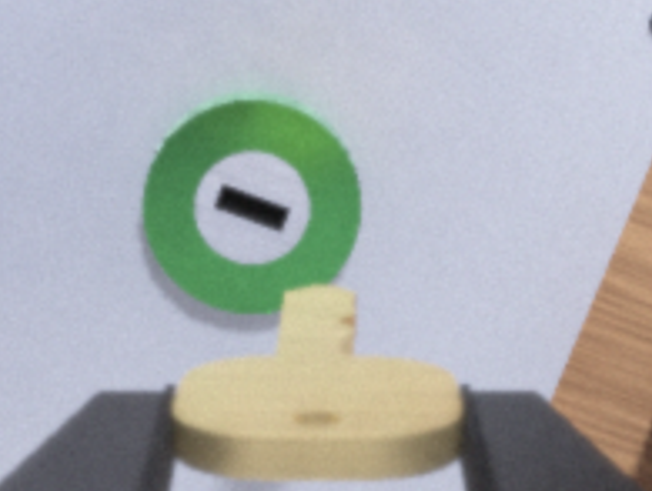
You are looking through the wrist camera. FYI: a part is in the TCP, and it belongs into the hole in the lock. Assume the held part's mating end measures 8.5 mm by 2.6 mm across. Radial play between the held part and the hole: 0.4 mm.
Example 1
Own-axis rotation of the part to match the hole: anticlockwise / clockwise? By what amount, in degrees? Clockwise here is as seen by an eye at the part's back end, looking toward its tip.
clockwise, 21°
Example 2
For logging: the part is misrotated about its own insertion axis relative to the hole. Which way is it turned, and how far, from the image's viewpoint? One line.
counterclockwise 21 degrees
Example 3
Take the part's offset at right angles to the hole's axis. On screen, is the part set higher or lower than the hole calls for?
lower
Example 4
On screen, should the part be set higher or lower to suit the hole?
higher
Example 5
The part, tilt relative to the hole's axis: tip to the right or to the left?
right
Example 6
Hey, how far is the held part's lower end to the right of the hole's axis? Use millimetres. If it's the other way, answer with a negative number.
8
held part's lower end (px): [325, 297]
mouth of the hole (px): [252, 208]
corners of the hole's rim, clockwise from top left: [222, 183], [291, 208], [281, 233], [213, 207]
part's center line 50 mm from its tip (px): [316, 442]
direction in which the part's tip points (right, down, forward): [0.02, -0.16, 0.99]
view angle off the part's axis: 14°
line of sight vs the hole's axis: 12°
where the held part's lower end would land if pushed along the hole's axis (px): [317, 225]
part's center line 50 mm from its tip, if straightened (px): [341, 452]
